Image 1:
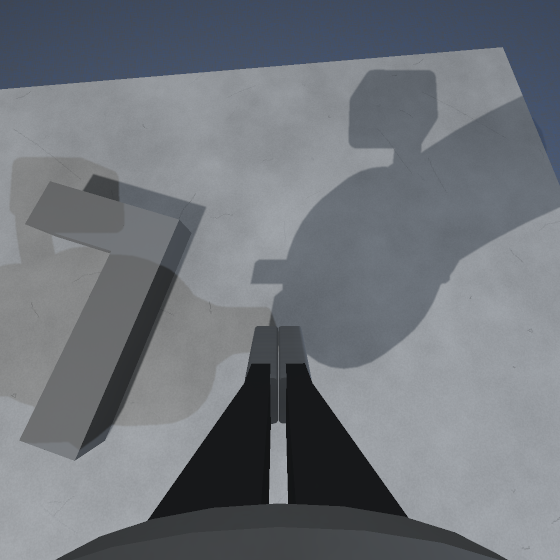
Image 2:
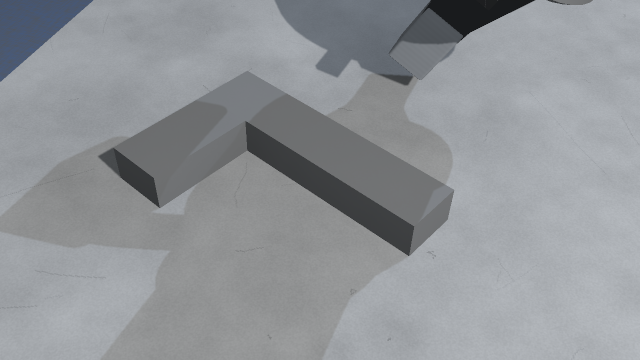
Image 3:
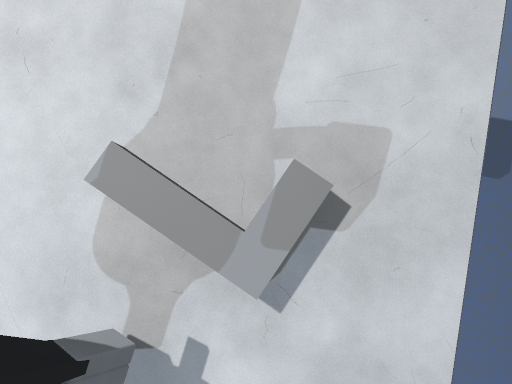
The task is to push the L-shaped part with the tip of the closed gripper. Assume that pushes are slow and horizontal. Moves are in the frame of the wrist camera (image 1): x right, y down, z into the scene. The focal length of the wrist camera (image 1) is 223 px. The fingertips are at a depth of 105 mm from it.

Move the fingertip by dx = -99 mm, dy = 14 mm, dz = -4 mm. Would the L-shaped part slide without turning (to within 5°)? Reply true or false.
false
